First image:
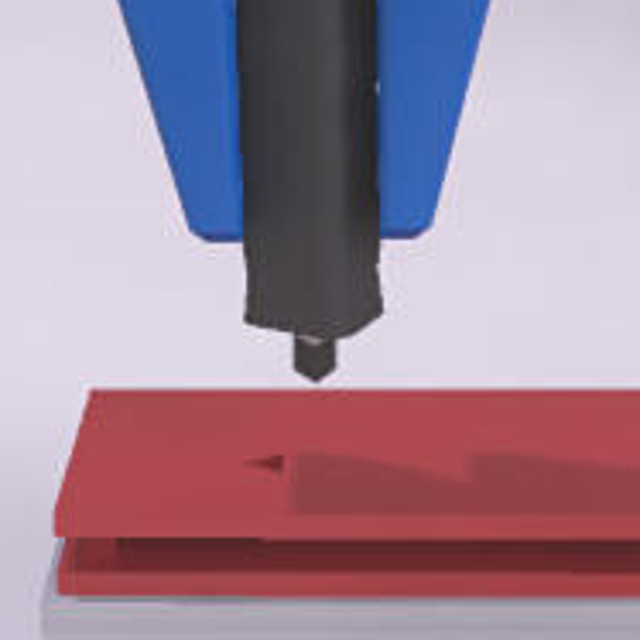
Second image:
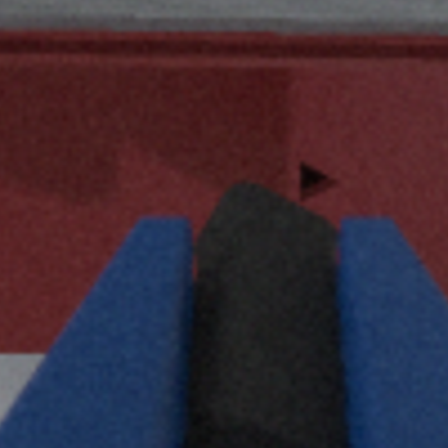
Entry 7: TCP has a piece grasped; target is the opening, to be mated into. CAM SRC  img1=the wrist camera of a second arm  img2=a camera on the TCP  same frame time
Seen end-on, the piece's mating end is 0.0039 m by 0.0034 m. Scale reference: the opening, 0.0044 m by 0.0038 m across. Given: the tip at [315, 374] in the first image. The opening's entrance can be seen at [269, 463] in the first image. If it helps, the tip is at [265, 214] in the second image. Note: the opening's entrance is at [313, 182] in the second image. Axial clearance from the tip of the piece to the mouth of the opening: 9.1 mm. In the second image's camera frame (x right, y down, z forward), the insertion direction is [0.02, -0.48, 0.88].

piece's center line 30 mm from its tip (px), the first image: [307, 34]
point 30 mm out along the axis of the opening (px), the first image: [264, 135]
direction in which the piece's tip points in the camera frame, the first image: [0.02, 0.88, 0.48]
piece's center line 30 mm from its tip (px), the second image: [265, 400]
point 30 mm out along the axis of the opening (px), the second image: [315, 365]
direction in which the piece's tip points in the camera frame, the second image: [0.00, -0.44, 0.90]
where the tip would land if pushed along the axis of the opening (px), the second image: [267, 166]
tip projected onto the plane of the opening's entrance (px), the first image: [315, 470]
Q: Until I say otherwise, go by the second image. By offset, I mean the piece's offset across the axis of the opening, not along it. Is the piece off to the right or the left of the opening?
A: It's off to the left.
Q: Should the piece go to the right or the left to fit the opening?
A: It should go to the right.
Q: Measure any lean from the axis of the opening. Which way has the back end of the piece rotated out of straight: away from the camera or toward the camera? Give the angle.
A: Toward the camera, 3°
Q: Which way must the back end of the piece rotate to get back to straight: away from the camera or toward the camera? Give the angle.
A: Away from the camera, 3°
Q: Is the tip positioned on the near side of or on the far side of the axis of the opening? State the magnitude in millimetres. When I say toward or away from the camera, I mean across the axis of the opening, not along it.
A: near side, 1.6 mm
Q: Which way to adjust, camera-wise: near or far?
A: Far.
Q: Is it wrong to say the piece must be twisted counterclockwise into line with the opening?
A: No
